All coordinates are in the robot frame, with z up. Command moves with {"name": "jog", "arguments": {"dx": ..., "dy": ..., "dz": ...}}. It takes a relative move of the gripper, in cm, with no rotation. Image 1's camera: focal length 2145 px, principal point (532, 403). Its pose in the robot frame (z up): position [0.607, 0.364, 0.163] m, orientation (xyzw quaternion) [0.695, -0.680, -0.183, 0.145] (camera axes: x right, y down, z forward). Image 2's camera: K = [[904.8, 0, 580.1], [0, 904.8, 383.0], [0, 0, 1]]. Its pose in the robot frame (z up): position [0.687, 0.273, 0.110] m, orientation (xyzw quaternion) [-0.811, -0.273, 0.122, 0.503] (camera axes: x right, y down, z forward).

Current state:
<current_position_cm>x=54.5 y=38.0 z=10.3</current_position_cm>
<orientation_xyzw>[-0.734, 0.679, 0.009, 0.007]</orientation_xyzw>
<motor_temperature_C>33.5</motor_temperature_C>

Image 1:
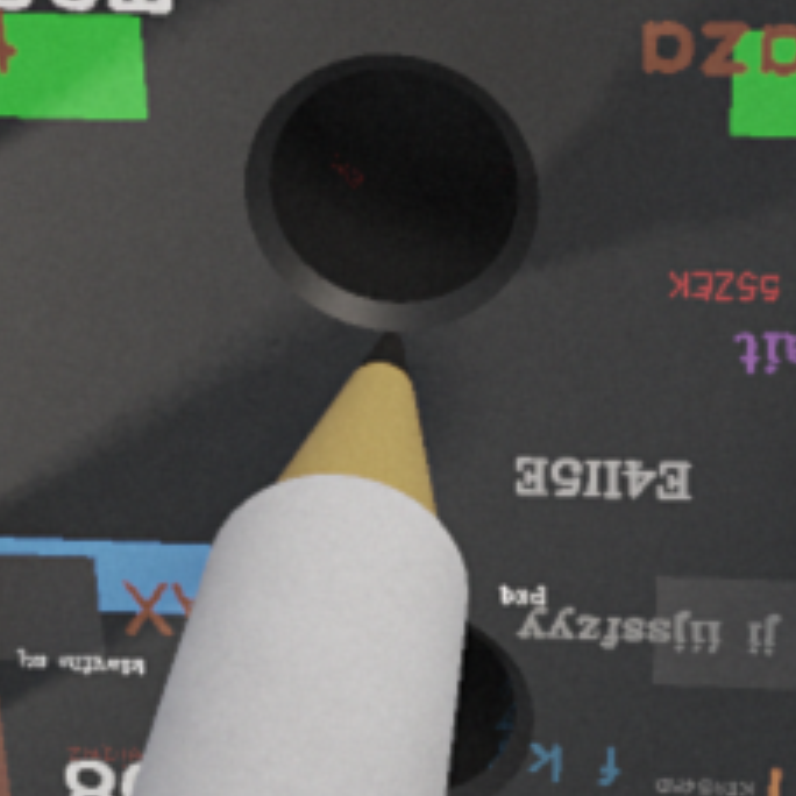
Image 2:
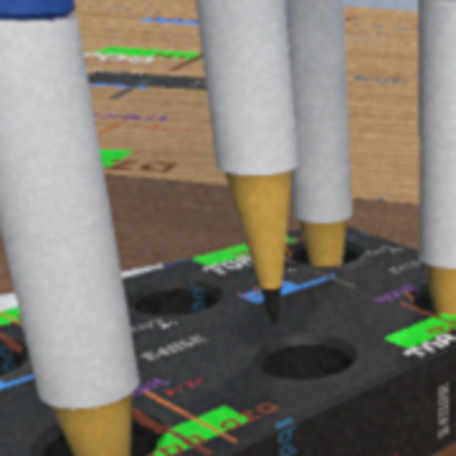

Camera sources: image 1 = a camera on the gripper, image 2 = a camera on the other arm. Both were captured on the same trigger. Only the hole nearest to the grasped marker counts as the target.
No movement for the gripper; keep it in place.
{"name": "jog", "arguments": {"dx": 0.0, "dy": 0.0, "dz": 0.0}}
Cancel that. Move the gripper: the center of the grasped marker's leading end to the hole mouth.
{"name": "jog", "arguments": {"dx": 0.9, "dy": 0.0, "dz": -0.5}}
